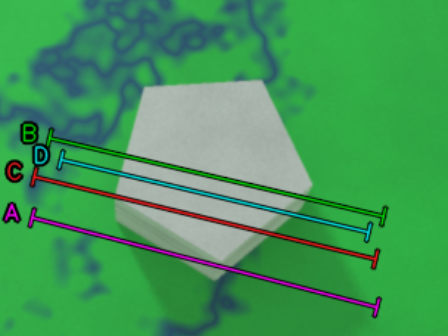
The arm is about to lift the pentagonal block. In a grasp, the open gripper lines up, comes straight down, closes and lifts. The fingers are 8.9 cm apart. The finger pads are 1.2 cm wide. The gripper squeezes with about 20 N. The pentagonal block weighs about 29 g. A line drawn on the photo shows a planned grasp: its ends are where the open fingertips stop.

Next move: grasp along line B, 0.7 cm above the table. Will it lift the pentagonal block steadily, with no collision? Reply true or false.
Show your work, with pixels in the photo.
Open fingertips: [49, 138] and [383, 216]
Way in: clear.
The fingers overlap it by 1.3 cm from their tips.
Width at the pads: 4.5 cm
Once gripped, the pads press on it head-on.
Weight: about 29 g
Center of mass: [208, 173], 0.2 cm horizontally from the middle of where it's gripped
The pads can hold that.
Answer: true
